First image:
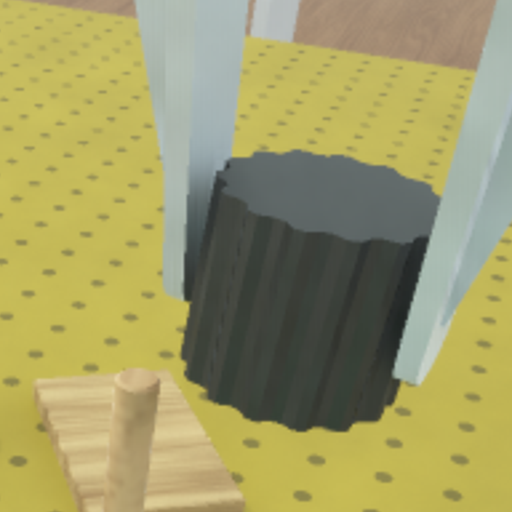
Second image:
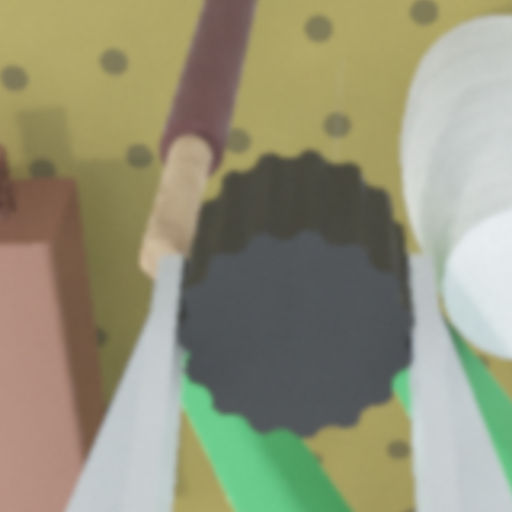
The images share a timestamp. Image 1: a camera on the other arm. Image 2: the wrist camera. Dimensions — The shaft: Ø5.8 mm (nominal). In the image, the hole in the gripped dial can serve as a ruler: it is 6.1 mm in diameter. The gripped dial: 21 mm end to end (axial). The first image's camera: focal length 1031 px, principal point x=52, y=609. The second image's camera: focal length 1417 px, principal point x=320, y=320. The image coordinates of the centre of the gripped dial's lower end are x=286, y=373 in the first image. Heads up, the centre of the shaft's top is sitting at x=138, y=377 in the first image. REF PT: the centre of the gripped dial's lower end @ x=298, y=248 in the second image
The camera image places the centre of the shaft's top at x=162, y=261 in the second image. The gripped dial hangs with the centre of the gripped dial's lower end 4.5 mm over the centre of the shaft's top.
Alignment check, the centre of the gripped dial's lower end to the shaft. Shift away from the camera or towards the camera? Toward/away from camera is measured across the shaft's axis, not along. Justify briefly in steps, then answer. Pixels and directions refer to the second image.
The second image: leading end at x=298, y=248, shaft at x=162, y=261
The first image: leading end at x=286, y=373, shaft at x=138, y=377
Let g be the gap along the axis, d the offset away from the second image's camera, and s the offset to the right in the second image
s ≈ 16.0 mm
In the second image it looks -5.6 mm out along the axis: 0.51 g + 0.86 d - 0.08 s = -5.6
In the first image it looks 2.2 mm out along the axis: 0.87 g - 0.4 d - 0.3 s = 2.2
Solving: g = 4.5 mm, d = -7.7 mm
=> Away

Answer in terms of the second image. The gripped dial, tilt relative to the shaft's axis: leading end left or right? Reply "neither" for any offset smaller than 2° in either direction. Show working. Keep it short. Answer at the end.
Leading end at x=298, y=248
20 mm back along its center line: x=296, y=332
If it were straight, that would be at x=289, y=338
The difference has a component of 5.0 px right
At about 9.3 px/mm, that's 5.0 / 9.3 = 0.5 mm
Its back end leans asin(0.5 / 20) = 1° that way, so its leading end points left
=> neither

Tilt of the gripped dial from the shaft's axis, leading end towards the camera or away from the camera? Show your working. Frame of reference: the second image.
If it were straight, the gripped dial would be seen about 29° from end-on
It's seen about 27° from end-on
Its back end leans 29 - 27 = 2° towards the camera, so its leading end points away from the camera
=> Away

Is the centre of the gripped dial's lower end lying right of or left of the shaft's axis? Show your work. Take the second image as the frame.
Leading end at x=298, y=248, shaft at x=162, y=261
Gap along the axis ≈ 4.5 mm
Pushed straight on, it lands at x=300, y=230
Its miss has a component of 130.0 px right
Scale that way ≈ 8.13 px/mm
Offset = 130.0 / 8.13 = 16.0 mm
=> Right
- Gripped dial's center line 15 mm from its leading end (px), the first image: x=320, y=251
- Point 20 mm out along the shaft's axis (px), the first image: x=156, y=220
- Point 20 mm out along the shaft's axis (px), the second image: x=139, y=348
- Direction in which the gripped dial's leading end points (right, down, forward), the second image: [0.00, -0.49, 0.87]
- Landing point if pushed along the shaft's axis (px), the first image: x=279, y=406
